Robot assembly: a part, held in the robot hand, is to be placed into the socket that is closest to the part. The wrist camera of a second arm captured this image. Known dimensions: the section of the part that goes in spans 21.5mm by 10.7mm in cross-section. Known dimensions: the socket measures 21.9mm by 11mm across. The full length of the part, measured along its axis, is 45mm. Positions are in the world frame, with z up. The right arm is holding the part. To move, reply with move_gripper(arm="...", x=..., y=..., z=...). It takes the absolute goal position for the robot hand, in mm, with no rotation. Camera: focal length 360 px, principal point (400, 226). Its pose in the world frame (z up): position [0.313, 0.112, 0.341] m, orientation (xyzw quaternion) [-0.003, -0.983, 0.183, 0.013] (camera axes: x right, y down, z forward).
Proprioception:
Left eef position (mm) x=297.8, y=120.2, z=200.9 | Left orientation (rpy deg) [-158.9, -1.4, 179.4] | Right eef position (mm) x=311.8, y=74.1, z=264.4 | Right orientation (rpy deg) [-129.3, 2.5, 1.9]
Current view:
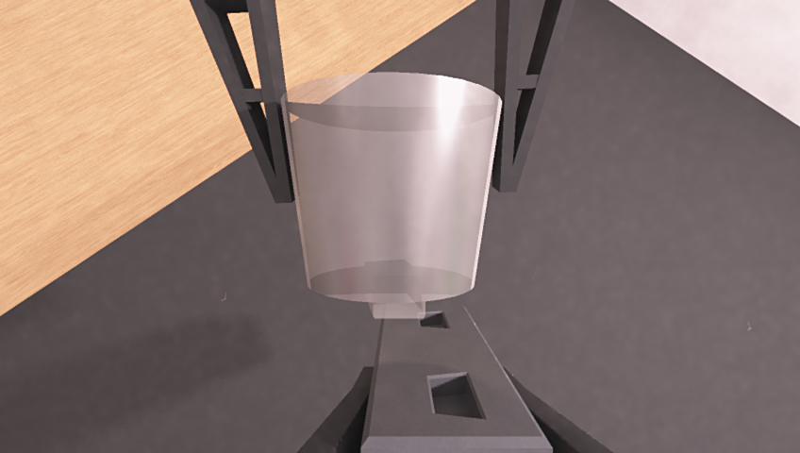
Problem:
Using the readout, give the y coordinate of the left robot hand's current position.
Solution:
120.2 mm
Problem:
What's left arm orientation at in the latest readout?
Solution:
[-158.9, -1.4, 179.4]
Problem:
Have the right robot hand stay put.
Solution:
move_gripper(arm="right", x=311.8, y=74.1, z=264.4)
